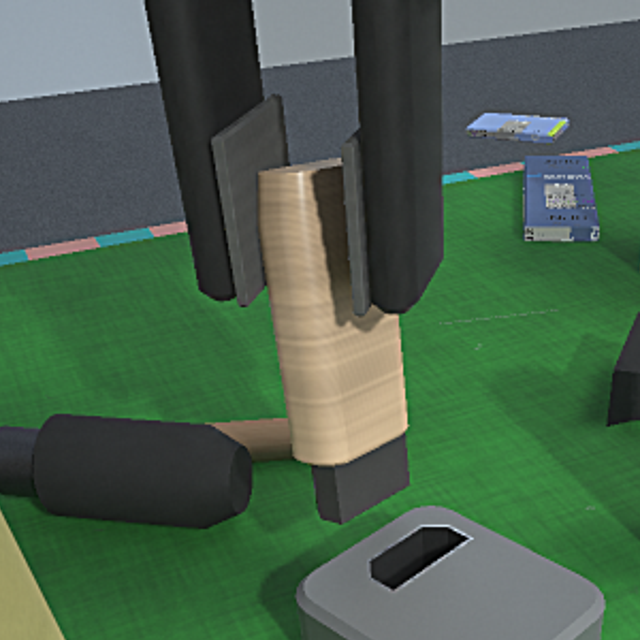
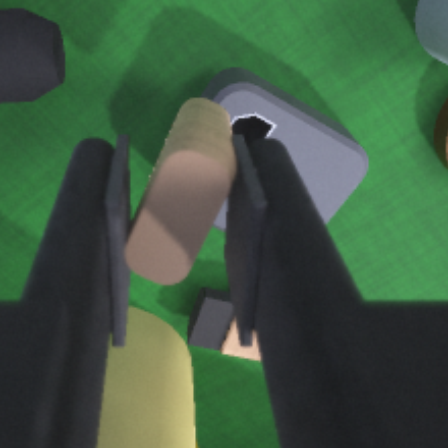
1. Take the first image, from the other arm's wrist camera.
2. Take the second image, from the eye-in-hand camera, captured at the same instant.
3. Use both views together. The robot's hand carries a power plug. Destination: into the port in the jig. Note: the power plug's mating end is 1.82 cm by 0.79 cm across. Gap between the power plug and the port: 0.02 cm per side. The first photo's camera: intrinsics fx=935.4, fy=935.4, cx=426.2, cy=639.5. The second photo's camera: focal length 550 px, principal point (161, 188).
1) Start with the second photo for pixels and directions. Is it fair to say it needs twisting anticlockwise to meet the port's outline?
No
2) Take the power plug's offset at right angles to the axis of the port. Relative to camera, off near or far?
Near
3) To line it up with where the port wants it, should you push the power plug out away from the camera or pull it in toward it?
Push out
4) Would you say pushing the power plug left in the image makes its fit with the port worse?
Yes
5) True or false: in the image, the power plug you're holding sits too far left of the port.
True
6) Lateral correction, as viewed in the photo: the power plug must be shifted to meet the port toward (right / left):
Right
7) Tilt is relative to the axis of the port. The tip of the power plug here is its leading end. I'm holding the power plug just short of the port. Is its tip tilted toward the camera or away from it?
Away from the camera.
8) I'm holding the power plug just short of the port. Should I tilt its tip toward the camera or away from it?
Toward the camera.
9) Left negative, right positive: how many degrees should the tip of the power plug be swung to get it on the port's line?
-3°
